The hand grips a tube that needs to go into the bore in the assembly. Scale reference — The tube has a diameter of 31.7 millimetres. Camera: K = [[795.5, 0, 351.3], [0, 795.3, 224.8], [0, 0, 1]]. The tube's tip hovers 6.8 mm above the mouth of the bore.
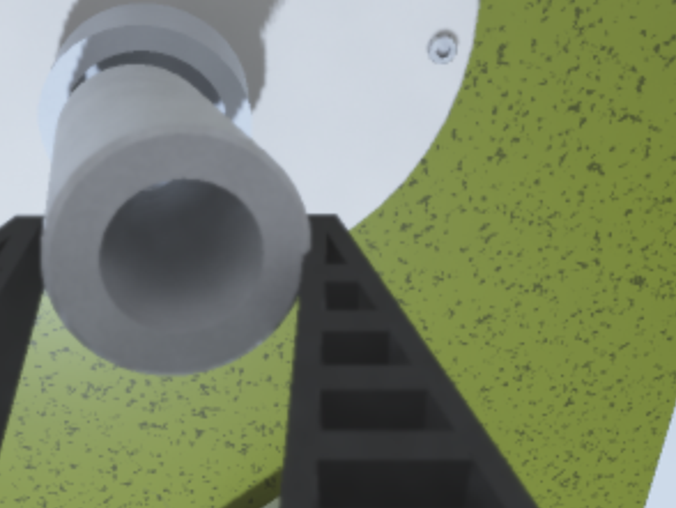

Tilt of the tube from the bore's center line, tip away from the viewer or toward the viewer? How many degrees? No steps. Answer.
Away, 15°

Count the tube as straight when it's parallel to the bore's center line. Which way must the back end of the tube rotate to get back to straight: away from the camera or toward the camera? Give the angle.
Away from the camera, 15°

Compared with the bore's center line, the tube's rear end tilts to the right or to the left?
Right

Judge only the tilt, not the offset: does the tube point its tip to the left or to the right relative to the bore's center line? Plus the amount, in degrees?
Left, 6°

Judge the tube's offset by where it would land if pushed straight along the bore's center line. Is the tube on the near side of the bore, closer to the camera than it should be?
No

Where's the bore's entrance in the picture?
(147, 127)

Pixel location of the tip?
(139, 144)

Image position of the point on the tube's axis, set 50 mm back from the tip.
(165, 211)

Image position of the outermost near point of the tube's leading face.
(148, 65)

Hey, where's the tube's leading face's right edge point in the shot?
(217, 156)

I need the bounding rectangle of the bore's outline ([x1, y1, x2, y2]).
[64, 51, 227, 196]

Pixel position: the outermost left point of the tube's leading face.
(55, 132)

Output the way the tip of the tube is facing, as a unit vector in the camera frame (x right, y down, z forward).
[-0.32, -0.28, 0.91]

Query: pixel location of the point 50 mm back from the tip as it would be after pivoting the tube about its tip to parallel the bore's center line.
(116, 290)

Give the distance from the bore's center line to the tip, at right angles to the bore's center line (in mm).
1.6 mm
